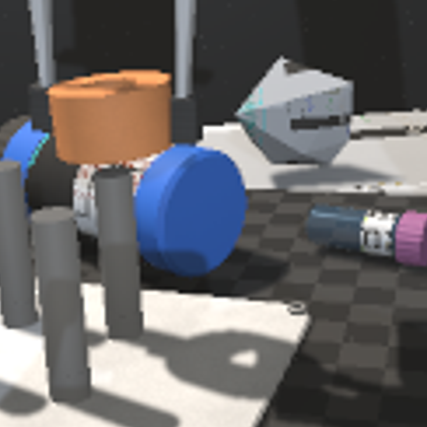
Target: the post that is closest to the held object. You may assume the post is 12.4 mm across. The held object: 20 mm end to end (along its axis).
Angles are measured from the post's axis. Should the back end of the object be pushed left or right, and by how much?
Right, 3°
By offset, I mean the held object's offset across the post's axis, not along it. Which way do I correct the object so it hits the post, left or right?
left
